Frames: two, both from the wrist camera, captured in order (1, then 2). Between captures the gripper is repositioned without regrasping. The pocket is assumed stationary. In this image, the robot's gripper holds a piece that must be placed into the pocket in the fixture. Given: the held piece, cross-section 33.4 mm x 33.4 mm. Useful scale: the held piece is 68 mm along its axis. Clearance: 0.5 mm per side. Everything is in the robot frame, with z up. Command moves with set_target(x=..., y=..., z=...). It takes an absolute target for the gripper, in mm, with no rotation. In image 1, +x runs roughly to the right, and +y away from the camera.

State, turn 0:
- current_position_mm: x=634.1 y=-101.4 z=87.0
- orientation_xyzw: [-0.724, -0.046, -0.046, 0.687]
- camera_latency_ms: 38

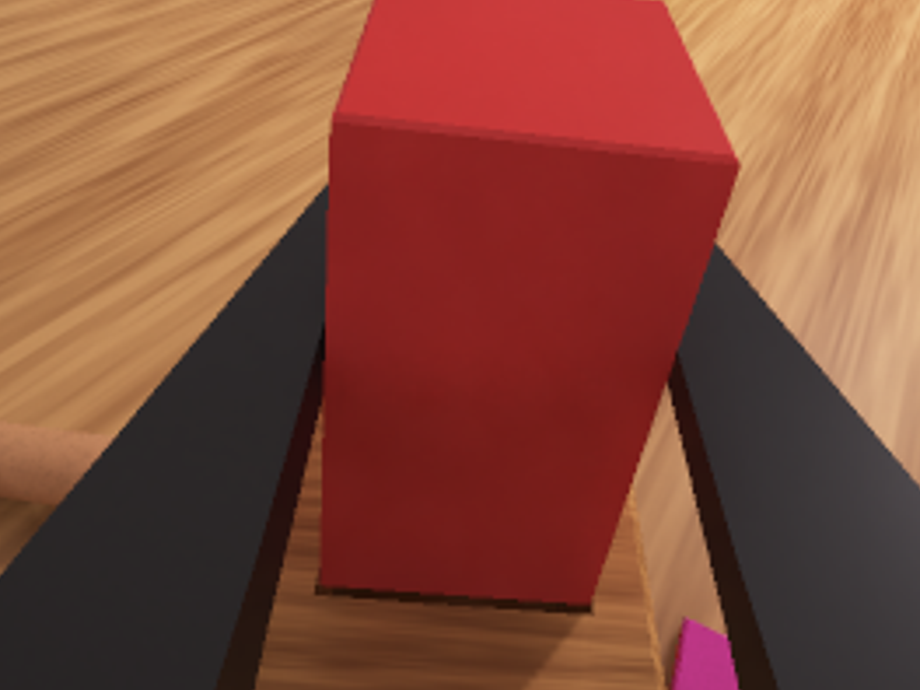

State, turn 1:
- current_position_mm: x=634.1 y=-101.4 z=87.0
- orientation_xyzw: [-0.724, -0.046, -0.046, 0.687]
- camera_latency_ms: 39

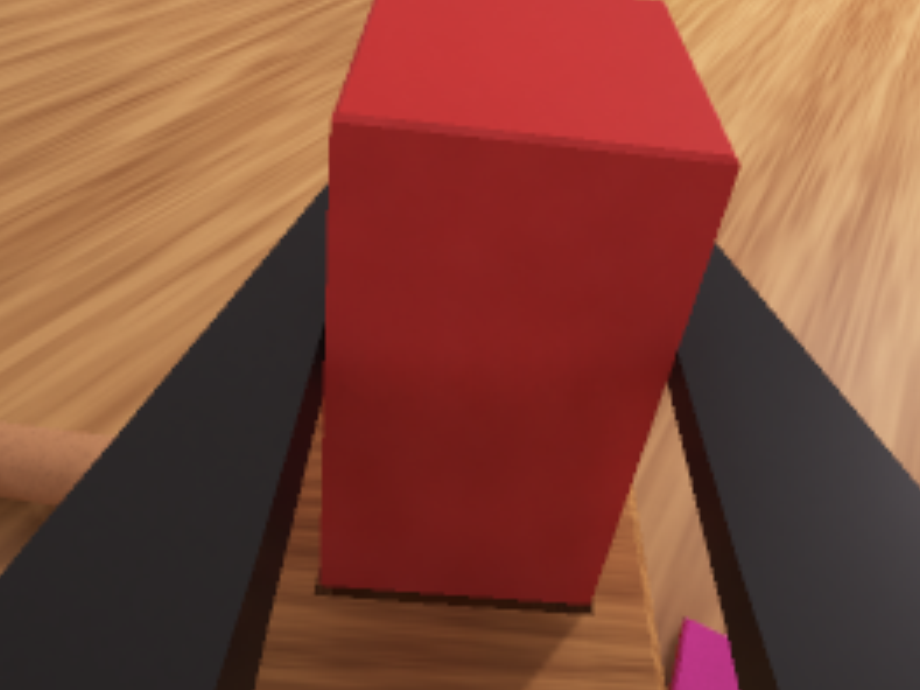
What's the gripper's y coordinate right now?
-101.4
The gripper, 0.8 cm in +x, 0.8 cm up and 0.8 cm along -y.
set_target(x=642.1, y=-109.4, z=95.0)
